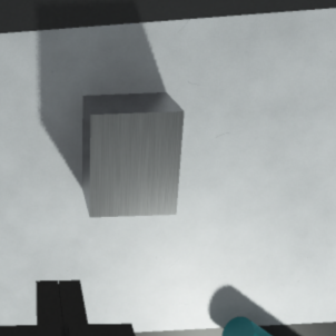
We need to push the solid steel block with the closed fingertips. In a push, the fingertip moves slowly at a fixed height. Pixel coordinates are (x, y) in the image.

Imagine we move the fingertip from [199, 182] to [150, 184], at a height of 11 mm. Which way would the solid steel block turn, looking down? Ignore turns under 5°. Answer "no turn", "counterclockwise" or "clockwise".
clockwise
